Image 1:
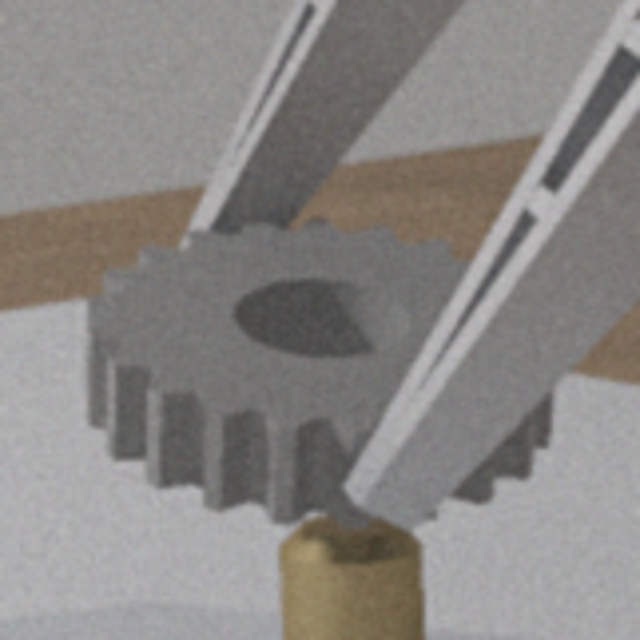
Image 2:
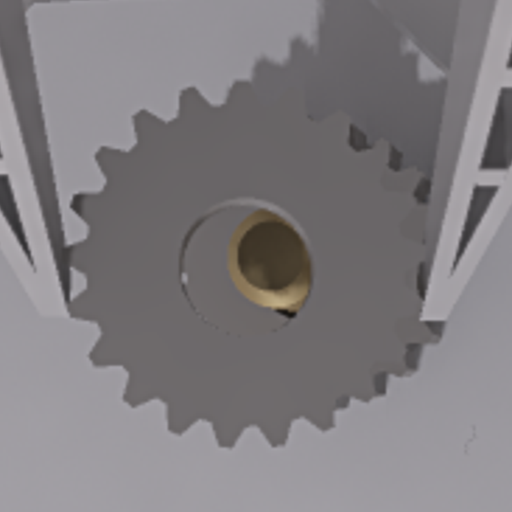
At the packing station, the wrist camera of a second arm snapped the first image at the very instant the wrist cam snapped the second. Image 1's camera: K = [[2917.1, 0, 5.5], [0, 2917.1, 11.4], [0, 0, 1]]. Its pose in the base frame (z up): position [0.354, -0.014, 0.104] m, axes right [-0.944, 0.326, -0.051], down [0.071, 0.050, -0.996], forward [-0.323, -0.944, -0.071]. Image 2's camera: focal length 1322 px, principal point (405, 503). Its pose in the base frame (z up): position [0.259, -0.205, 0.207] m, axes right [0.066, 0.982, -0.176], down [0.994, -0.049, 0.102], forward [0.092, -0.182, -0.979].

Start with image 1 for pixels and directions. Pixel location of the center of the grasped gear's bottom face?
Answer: (316, 408)

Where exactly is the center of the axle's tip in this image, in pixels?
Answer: (349, 524)

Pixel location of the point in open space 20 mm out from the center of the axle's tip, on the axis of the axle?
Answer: (339, 306)

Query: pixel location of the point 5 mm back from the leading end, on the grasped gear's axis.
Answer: (319, 359)

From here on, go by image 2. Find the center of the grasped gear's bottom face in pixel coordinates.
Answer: (247, 271)

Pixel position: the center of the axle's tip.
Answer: (270, 256)

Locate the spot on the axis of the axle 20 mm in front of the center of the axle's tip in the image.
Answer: (222, 242)

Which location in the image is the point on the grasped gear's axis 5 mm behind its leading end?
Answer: (247, 269)

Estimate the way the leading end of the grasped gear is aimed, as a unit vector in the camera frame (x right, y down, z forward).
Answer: [-0.12, -0.13, 0.99]

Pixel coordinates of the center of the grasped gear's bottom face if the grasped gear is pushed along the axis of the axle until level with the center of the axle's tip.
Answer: (271, 277)

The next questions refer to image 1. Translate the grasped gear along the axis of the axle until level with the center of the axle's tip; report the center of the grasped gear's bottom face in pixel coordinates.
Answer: (321, 527)

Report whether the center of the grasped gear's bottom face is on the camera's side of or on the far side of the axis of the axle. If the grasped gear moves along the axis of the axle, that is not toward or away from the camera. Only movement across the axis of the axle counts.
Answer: camera's side

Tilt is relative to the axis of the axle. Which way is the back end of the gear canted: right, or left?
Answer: It's canted right.

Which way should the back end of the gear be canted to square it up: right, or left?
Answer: It should be canted left.

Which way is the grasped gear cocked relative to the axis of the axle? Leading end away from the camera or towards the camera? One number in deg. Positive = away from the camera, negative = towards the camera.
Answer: +16.3

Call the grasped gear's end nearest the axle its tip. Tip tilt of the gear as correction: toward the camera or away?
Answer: As correction, the tip should be tilted 16.3° toward the camera.
